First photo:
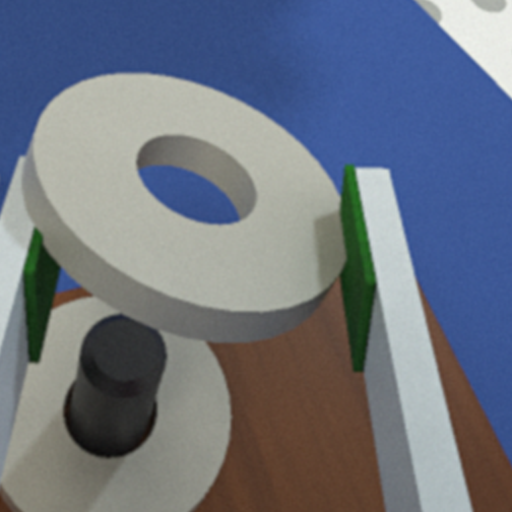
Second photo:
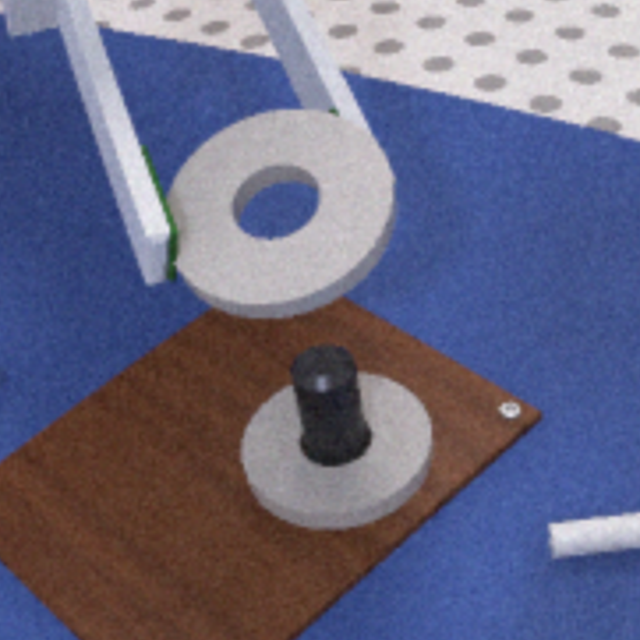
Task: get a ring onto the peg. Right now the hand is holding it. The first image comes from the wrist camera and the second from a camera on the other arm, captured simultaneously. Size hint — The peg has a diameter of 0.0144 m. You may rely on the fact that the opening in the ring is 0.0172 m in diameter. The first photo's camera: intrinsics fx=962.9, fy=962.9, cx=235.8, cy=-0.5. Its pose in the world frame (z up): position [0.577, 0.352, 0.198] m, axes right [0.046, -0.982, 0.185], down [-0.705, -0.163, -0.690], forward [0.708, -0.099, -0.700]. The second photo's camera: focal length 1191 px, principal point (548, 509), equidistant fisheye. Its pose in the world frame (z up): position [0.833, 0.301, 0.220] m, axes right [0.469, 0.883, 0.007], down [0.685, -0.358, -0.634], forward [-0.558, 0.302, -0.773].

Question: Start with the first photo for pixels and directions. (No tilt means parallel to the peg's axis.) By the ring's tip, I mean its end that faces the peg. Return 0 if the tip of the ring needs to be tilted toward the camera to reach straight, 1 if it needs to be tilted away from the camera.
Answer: 1
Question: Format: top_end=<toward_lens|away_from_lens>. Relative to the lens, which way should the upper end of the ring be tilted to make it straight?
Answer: top_end=toward_lens
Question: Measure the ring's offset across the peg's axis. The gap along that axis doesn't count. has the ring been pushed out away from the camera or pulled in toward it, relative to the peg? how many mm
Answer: pushed out away from the camera, 2 mm
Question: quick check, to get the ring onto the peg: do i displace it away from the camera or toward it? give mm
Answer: toward the camera, 2 mm
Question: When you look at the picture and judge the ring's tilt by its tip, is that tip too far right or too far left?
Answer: The tip is too far left.
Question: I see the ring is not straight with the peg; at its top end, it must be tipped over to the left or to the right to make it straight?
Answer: It must be tipped to the left.
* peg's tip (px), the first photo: (125, 349)
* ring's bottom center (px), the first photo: (182, 208)
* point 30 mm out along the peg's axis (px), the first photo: (146, 257)
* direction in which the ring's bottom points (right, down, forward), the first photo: [-0.37, 0.82, 0.44]
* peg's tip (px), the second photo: (321, 360)
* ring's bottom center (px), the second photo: (282, 217)
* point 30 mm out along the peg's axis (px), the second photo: (303, 251)
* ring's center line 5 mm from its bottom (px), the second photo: (276, 203)
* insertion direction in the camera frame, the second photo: [-0.01, 0.63, 0.77]
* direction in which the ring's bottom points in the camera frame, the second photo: [0.03, 0.34, 0.94]
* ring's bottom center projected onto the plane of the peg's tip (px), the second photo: (310, 370)
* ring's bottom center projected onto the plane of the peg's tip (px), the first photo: (146, 341)
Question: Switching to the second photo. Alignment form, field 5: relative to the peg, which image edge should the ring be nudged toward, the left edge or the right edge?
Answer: Right edge
